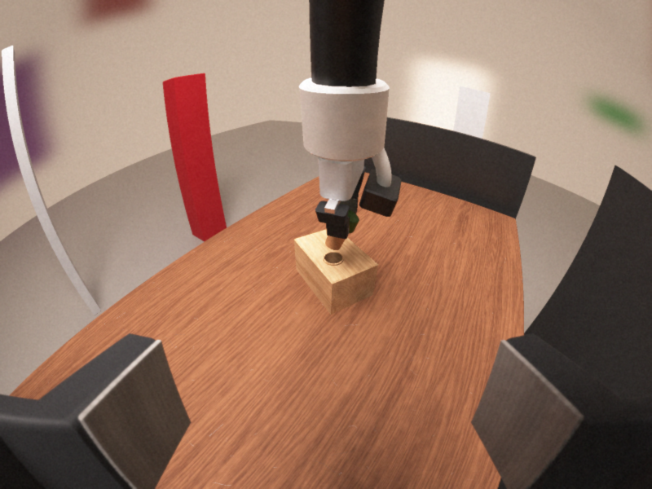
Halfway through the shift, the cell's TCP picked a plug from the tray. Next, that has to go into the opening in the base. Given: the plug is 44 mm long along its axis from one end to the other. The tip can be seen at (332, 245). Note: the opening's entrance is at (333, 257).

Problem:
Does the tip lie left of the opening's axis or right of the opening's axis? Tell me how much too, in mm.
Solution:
1.5 mm left
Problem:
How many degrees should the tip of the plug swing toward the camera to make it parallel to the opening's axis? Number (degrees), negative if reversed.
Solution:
-2.7
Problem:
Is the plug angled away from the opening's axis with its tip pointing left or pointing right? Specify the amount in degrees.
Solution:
19.5° left
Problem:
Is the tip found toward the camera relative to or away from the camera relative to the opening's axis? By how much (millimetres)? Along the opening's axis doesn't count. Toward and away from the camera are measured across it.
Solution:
3.7 mm toward
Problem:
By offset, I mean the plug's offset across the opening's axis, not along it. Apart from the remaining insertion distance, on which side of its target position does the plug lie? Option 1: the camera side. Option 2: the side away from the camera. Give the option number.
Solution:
1
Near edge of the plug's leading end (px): (332, 249)
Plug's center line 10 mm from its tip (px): (335, 238)
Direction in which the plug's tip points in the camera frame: [-0.36, 0.77, 0.52]
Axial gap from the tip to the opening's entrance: 21.8 mm
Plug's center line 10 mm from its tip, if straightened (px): (332, 238)
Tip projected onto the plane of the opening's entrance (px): (332, 259)
